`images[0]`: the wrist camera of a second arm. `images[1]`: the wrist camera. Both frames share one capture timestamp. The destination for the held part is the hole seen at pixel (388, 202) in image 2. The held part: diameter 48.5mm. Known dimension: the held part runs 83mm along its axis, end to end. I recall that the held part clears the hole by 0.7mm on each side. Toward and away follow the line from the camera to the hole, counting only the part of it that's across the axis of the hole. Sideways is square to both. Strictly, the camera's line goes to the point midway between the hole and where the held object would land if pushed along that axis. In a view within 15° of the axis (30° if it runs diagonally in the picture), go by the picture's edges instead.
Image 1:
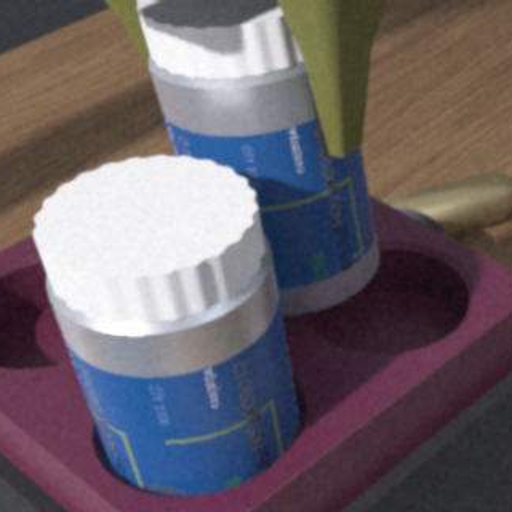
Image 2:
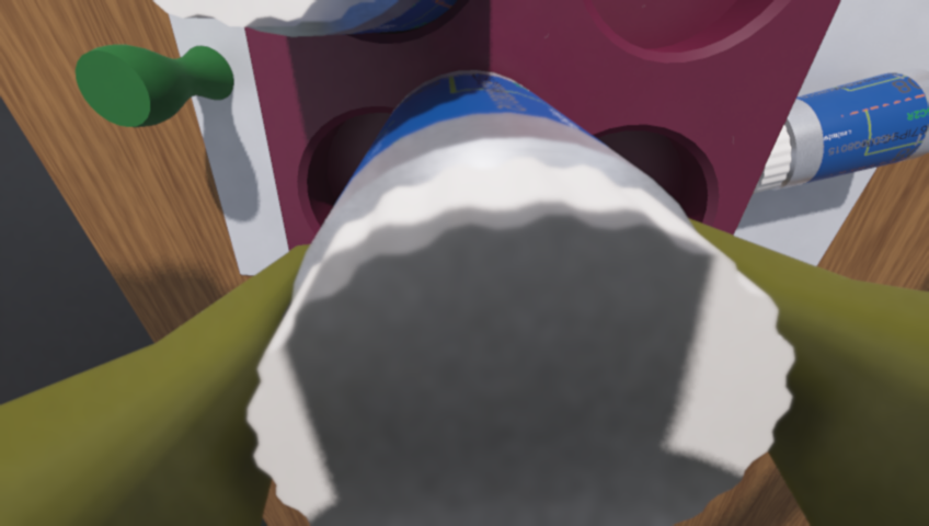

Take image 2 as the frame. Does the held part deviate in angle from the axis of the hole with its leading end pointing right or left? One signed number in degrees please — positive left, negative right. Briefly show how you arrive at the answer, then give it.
Leading end at [469, 169]
50 mm back along its center line: [486, 264]
If it were straight, that would be at [455, 266]
The difference has a component of 27.1 px right
At about 6.13 px/mm, that's 27.1 / 6.13 = 4.4 mm
Its back end leans asin(4.4 / 50) = 5° that way, so its leading end points left
Answer: 5
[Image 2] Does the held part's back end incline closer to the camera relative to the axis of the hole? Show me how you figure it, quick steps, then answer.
Leading end at [469, 169]
50 mm back along its center line: [486, 264]
If it were straight, that would be at [455, 266]
The difference has a component of 12.3 px closer to the camera
At about 5.42 px/mm, that's 12.3 / 5.42 = 2.3 mm
Its back end leans asin(2.3 / 50) = 3° that way, so its leading end points farther from the camera
Answer: Yes
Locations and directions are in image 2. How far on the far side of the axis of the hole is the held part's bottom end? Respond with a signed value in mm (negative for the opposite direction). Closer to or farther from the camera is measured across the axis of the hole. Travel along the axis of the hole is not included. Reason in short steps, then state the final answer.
Image 2: leading end at [469, 169], hole at [388, 202]
Image 1: leading end at [299, 271], hole at [386, 293]
Let g be the gap along the axis, d the offset away from image 2's camera, and s the offset to the right in image 2
s ≈ 17.7 mm
In image 2 it looks -18.6 mm out along the axis: 0.44 g + 0.88 d - 0.15 s = -18.6
In image 1 it looks 8.1 mm out along the axis: 0.78 g + 0.25 d + 0.57 s = 8.1
Solving: g = 3.9 mm, d = -20.1 mm
Answer: -20.1
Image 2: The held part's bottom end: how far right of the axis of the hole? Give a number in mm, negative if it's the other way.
17.7
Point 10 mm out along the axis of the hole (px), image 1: [384, 266]
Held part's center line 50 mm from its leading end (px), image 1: [262, 116]
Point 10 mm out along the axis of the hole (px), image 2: [380, 216]
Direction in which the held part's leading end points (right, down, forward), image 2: [-0.05, -0.51, 0.86]
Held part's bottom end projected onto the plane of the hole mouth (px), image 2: [469, 165]
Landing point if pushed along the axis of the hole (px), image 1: [300, 281]
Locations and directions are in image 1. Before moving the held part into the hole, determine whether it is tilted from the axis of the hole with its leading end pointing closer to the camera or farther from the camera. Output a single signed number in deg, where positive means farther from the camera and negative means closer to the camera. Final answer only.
-4
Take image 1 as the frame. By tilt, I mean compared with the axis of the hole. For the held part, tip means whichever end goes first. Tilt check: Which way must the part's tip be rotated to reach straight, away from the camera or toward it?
The tip must be rotated 4° away from the camera.
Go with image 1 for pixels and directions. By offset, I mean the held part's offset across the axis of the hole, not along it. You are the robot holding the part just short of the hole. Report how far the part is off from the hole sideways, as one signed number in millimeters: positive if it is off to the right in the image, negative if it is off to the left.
-25.0 mm
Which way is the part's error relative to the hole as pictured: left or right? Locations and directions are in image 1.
Left
